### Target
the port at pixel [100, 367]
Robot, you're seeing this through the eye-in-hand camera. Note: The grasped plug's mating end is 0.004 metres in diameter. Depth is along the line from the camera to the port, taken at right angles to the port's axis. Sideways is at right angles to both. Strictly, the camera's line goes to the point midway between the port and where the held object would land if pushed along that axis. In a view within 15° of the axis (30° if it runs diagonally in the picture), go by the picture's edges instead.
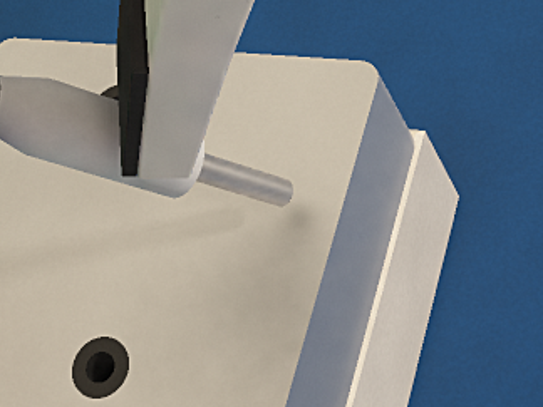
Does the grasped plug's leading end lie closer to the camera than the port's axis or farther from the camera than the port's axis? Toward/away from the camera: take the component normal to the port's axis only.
closer
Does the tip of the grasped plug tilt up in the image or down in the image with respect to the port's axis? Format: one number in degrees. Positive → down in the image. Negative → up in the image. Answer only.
-25
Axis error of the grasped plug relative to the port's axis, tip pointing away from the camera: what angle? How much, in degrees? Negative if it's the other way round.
-20
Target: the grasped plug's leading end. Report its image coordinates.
[286, 194]
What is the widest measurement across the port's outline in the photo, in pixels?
33 px
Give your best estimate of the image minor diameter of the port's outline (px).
27 px
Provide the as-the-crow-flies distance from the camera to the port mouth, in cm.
17.6 cm
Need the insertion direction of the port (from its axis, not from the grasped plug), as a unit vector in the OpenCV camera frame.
[0.49, 0.49, 0.72]
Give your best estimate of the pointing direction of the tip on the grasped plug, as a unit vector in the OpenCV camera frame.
[0.87, 0.28, 0.41]
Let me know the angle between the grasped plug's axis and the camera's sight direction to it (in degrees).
53°
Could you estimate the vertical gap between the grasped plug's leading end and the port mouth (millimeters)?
3.6 mm
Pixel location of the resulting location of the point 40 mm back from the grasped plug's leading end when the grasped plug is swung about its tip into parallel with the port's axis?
[172, 44]
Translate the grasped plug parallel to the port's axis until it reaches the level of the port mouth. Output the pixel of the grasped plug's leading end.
[295, 205]
